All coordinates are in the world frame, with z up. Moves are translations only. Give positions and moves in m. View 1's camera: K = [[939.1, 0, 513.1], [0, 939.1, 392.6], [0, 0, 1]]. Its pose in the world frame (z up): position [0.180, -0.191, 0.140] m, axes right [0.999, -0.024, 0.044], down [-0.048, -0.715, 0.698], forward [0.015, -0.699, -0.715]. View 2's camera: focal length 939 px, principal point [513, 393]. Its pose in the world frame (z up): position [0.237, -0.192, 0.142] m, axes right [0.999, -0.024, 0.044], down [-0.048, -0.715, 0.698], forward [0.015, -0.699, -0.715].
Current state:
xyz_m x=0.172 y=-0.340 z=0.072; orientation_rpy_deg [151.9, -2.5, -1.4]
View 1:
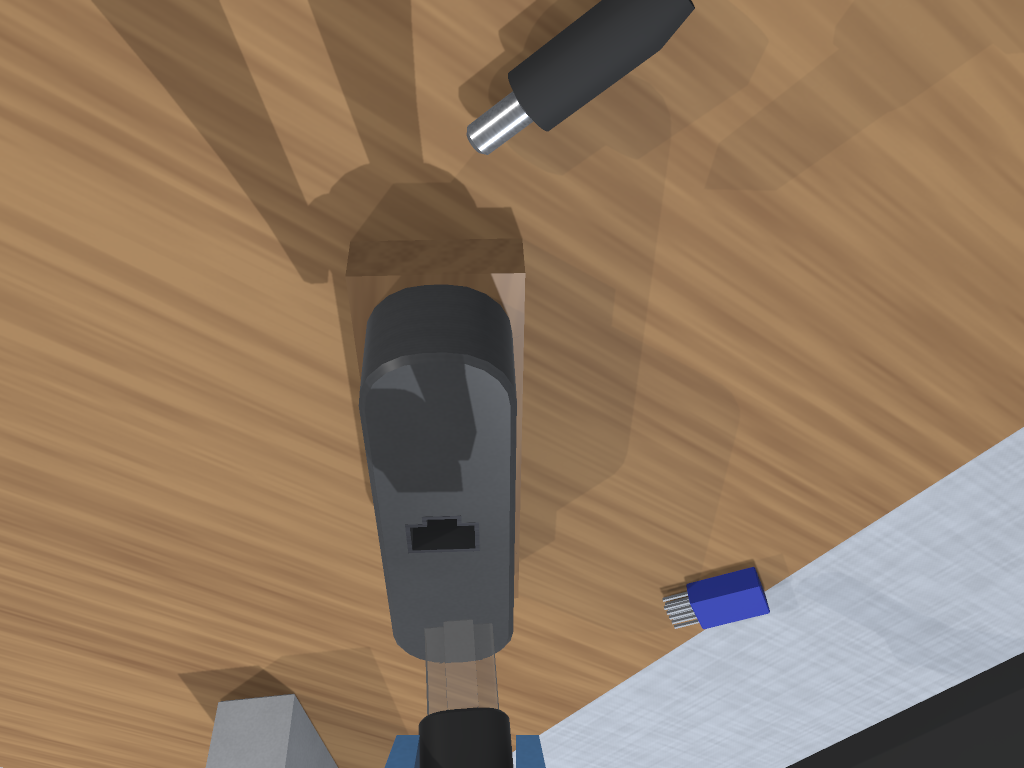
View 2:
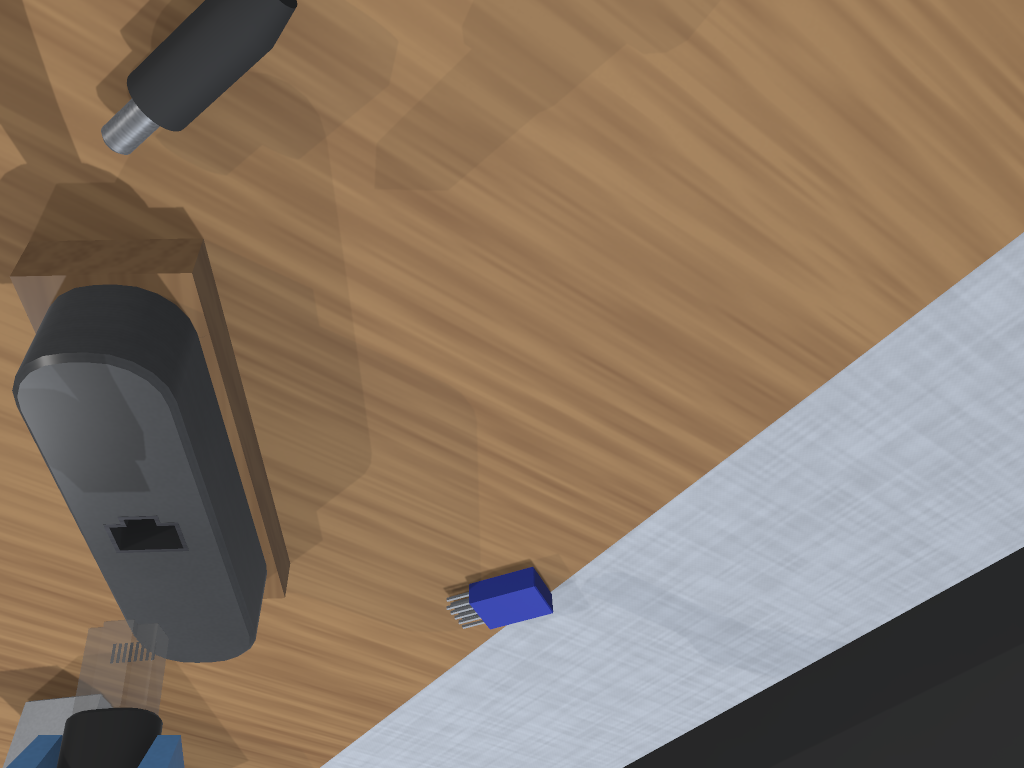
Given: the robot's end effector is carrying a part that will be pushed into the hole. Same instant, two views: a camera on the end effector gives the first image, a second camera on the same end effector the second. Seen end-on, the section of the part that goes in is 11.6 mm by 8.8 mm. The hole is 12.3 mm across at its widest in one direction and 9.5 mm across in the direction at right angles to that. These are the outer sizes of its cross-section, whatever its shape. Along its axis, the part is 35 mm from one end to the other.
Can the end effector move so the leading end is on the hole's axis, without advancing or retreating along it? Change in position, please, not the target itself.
x=-0.003 y=-0.003 z=0.000
